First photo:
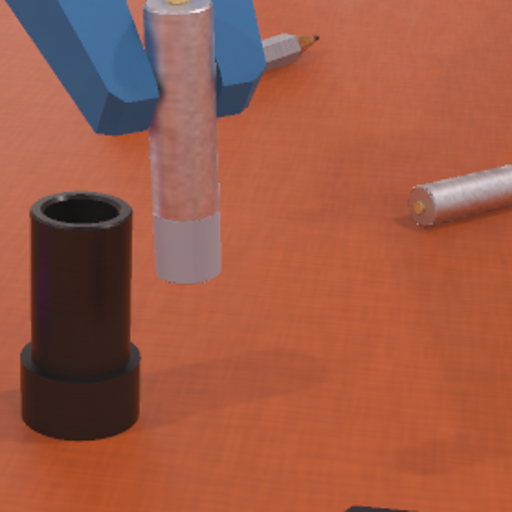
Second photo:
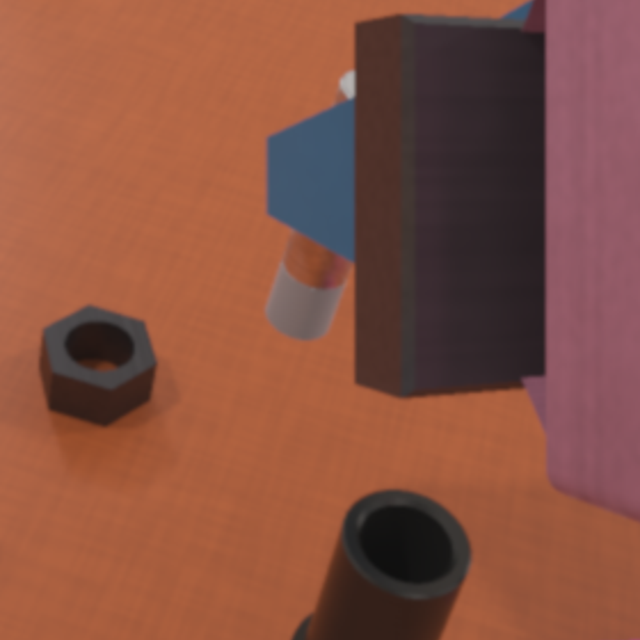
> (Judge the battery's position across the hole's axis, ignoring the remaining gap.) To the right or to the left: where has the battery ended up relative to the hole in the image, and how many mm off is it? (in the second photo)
To the left, 24.8 mm

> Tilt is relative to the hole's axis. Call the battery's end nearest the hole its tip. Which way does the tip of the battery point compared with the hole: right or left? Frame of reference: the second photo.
Left

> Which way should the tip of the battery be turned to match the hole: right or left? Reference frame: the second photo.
Right

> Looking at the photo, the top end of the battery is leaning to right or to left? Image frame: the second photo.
right

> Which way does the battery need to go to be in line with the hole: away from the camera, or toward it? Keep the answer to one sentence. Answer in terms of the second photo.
It needs to go toward the camera.

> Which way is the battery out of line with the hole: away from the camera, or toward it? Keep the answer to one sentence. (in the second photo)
It is out of line away from the camera.

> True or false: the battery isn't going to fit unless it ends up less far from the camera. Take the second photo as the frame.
True
